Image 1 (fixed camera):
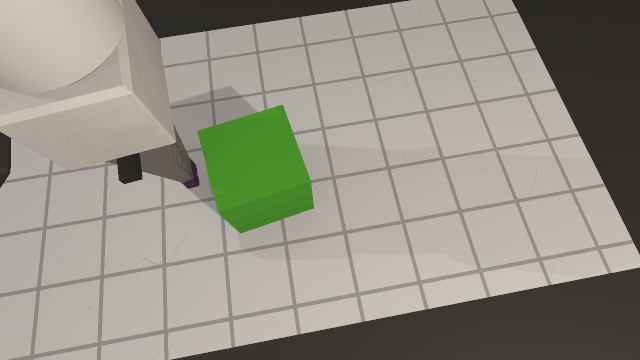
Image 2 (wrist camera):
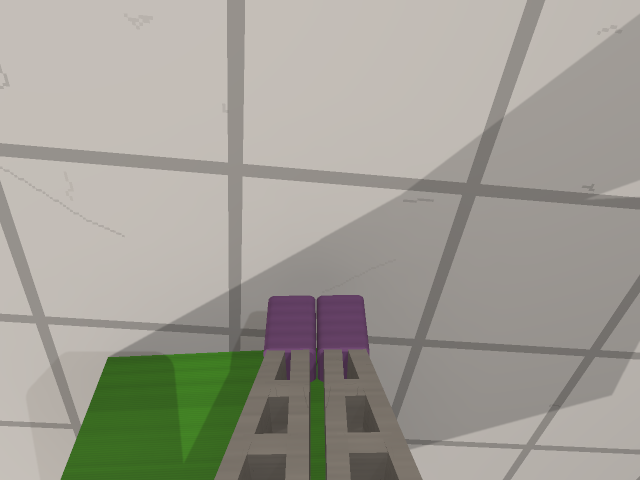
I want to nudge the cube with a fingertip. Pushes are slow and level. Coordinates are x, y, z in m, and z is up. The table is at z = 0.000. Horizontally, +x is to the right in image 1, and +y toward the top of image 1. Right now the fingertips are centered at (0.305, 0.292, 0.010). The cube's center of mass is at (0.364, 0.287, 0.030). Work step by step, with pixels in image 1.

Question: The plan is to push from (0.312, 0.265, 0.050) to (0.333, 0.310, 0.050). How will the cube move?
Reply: Center of mass: (260, 172)
Path: (175, 193) to (213, 133)
Looking along the push, its line passes 0.038 m left of the center of mass.
Pushing on the left turns it clockwise.
Answer: It slides, and turns clockwise by about 20° (seen from above).
